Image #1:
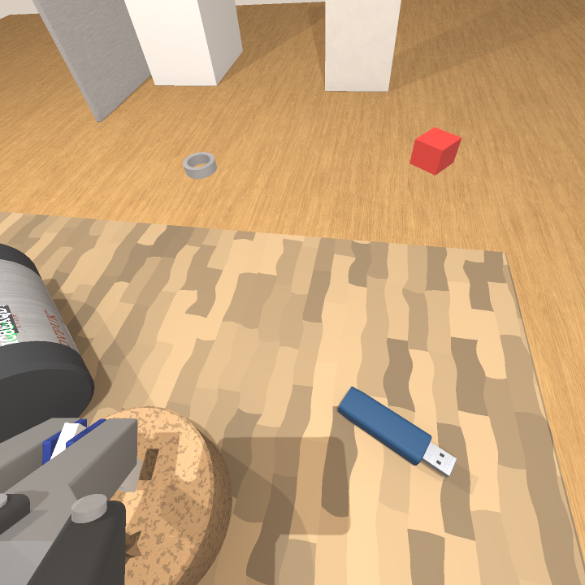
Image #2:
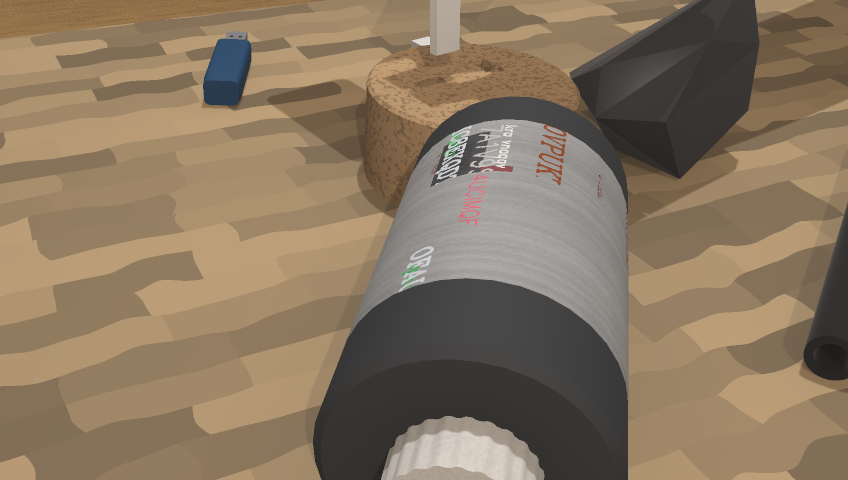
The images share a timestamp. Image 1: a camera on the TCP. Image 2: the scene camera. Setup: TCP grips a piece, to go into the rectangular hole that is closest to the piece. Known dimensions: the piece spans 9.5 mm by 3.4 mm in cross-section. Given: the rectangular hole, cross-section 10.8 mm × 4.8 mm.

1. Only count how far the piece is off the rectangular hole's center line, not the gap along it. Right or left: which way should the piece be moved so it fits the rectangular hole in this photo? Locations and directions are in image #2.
left
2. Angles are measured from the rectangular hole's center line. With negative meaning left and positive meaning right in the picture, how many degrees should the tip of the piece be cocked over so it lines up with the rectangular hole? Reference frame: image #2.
-4°
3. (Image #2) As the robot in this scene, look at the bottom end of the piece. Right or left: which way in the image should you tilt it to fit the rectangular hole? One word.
left
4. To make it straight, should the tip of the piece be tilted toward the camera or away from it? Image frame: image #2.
The tip should be tilted 4° away from the camera.
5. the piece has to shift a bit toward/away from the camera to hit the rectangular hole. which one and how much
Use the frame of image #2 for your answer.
toward, 3.6 mm
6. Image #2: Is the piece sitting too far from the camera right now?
Yes
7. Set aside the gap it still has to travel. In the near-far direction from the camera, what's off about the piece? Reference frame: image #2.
It's too far from the camera.
